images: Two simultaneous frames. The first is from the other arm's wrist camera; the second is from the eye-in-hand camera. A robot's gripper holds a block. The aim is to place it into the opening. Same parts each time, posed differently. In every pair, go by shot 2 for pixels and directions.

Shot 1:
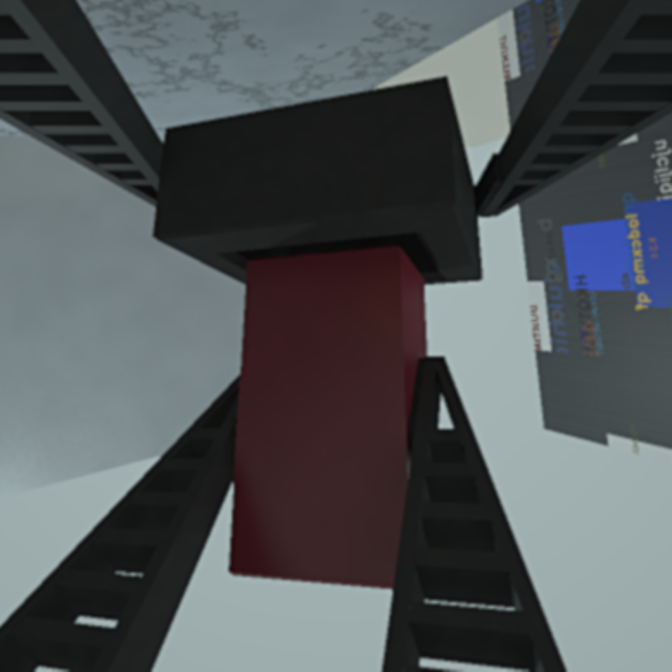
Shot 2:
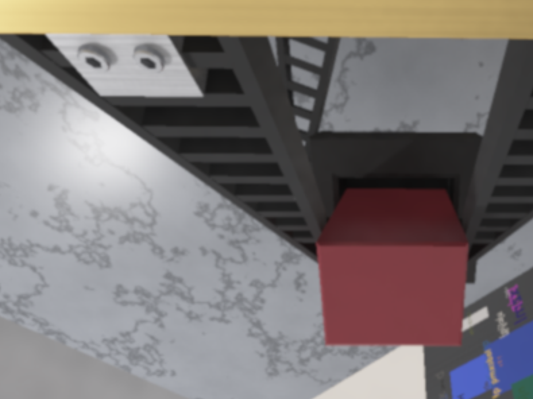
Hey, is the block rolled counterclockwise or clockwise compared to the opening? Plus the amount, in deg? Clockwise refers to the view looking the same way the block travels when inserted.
0°
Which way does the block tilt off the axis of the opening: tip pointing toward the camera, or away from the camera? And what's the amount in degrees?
0°
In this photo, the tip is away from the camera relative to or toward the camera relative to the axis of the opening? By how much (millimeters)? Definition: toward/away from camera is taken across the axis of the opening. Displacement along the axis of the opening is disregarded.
0.0 mm

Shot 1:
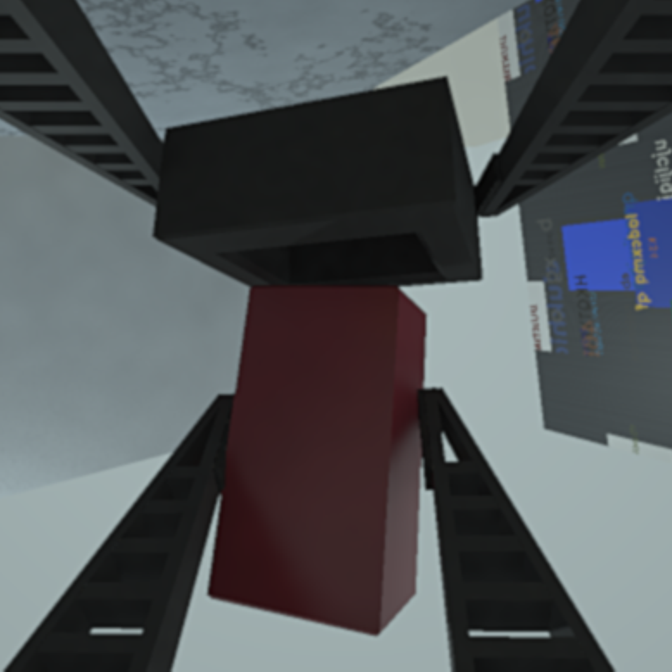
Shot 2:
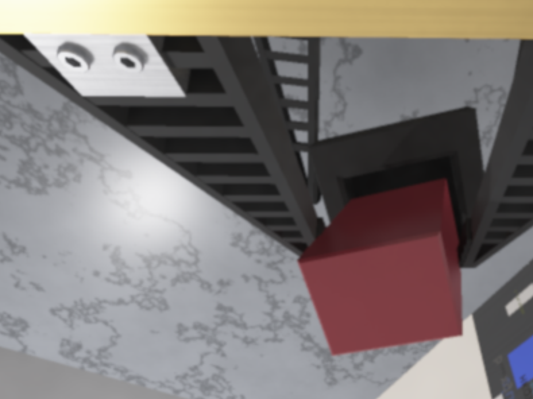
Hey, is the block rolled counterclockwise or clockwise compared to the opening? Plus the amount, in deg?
counterclockwise, 2°
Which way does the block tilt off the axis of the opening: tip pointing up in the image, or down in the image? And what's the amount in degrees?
up, 1°
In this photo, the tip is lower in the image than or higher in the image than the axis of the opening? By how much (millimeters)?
lower, 3.1 mm
